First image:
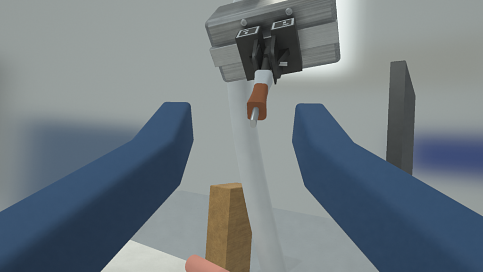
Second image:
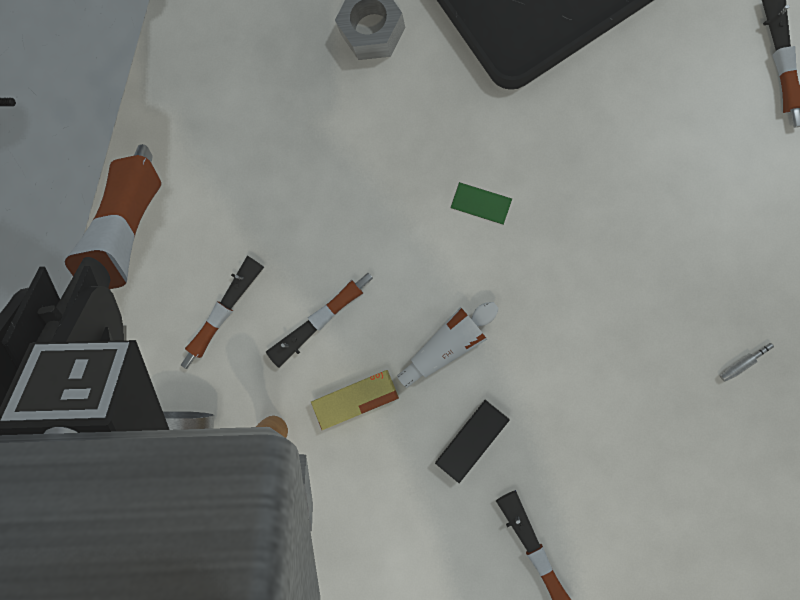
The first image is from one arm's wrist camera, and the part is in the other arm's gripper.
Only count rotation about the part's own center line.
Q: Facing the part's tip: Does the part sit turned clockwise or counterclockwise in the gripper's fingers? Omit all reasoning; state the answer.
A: Clockwise
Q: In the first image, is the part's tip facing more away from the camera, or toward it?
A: Toward
